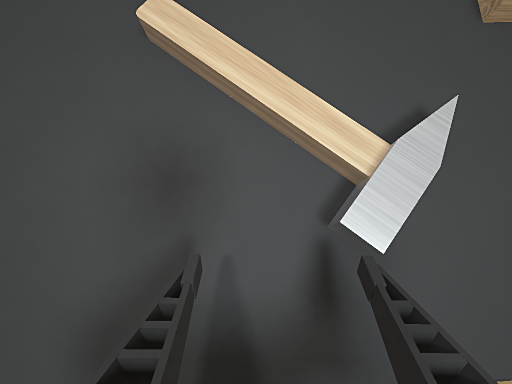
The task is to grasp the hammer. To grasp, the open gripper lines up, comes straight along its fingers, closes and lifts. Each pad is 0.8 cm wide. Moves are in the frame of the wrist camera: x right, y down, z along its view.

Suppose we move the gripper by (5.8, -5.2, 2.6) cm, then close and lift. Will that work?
No

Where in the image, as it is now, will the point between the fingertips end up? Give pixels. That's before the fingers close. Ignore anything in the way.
(385, 150)

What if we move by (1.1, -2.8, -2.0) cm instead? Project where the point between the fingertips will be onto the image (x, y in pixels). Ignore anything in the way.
(315, 198)
